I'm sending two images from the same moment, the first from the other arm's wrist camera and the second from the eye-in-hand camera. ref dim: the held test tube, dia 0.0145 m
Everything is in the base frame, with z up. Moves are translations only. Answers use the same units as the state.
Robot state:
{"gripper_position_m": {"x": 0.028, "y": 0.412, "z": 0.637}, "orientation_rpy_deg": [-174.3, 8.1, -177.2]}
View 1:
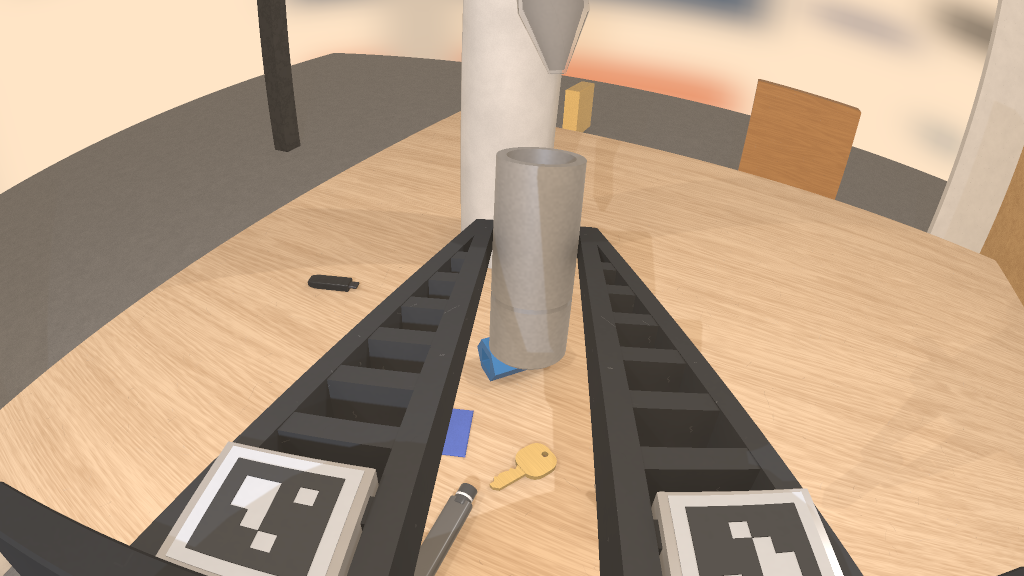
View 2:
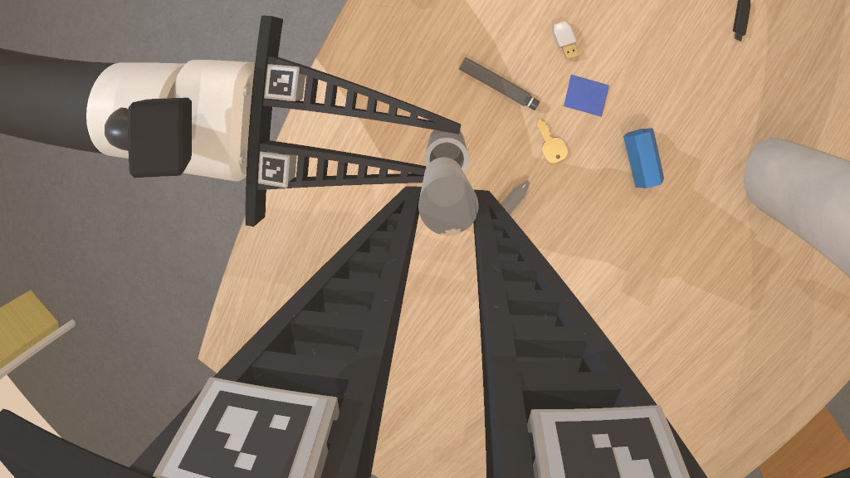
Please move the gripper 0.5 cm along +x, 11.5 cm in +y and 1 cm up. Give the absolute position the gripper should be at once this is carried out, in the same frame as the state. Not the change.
{"x": 0.033, "y": 0.527, "z": 0.647}
